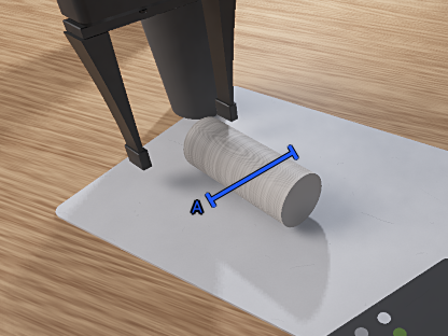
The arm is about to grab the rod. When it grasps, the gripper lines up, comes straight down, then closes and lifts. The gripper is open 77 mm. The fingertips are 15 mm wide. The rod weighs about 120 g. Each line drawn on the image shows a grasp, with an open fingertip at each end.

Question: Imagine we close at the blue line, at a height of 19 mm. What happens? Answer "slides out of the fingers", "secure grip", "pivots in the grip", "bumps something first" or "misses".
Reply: secure grip
